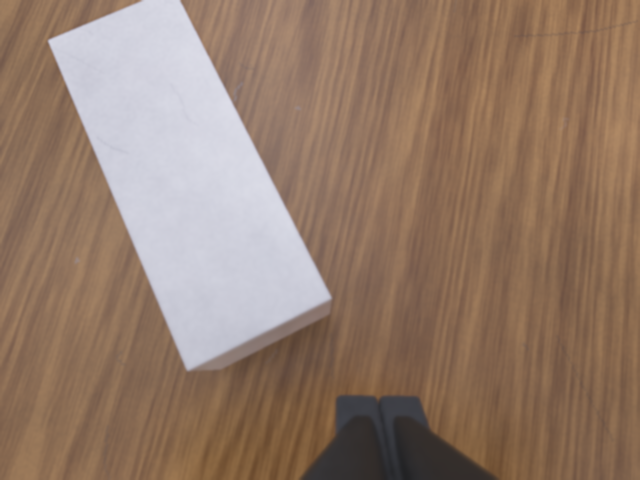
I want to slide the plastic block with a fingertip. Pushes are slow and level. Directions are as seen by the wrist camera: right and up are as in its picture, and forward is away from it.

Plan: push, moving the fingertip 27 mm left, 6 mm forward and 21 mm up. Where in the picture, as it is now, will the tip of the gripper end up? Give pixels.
(236, 302)

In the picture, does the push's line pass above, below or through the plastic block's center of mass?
Below it

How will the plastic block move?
It slides, and turns clockwise by about 10° (seen from above).

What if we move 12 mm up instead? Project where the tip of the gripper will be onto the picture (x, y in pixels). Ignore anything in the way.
(377, 356)

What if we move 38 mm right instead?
(578, 418)

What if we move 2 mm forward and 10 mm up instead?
(375, 360)

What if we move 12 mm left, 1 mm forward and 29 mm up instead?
(315, 263)

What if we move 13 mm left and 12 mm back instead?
(304, 444)
